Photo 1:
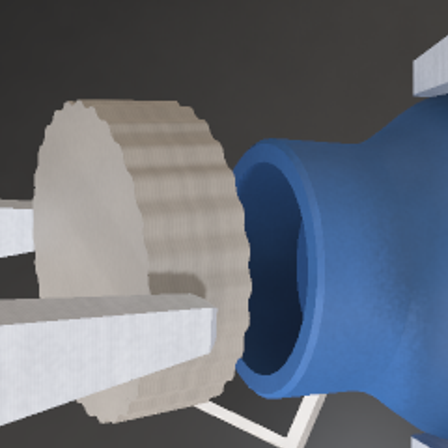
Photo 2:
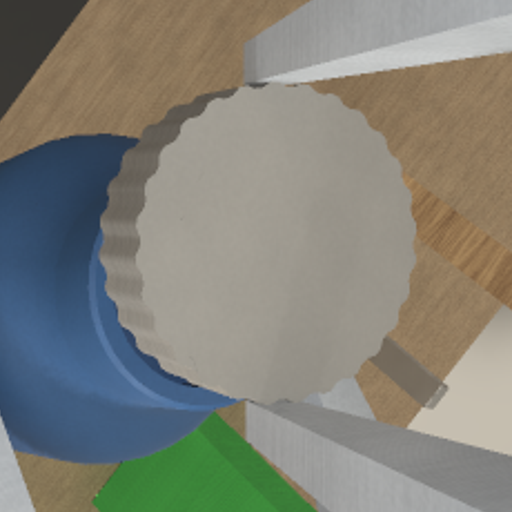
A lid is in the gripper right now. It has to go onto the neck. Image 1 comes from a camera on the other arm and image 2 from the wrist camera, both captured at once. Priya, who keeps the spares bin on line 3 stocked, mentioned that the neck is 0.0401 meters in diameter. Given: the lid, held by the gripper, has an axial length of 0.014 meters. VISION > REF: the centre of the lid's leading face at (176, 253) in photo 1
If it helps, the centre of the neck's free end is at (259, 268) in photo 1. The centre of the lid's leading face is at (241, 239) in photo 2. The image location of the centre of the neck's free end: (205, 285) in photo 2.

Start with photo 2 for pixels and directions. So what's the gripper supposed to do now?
Swing the lid's rear end 7° toward the top of the picture and 4° to the far side, pivoting on its leading end. Move the lid 6.3 mm toward the bottom of the picture and 1.2 mm to the near side. Then push it straight on.
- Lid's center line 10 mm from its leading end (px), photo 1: (111, 260)
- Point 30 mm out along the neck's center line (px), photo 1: (54, 271)
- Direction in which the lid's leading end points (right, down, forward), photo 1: [0.77, -0.10, 0.64]
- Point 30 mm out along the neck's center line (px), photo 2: (310, 273)
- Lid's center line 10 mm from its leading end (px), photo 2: (272, 242)
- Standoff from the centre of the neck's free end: 11.1 mm
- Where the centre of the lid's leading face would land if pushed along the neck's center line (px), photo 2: (206, 245)
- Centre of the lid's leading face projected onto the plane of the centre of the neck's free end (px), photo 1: (244, 253)
